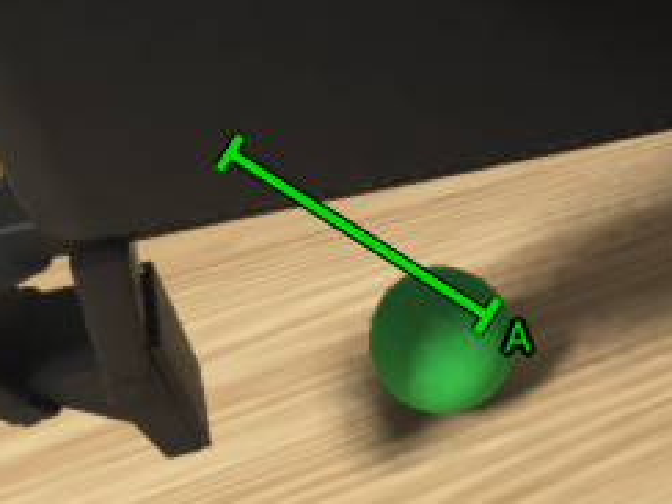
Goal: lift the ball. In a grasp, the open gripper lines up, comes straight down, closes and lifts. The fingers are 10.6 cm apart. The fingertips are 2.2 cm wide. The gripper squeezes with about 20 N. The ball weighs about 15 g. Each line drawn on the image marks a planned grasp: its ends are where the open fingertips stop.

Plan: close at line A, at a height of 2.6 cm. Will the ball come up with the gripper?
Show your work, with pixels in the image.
Open fingertips: [229, 153] and [487, 316]
Way in: a finger hits the ball at [463, 310].
Answer: No
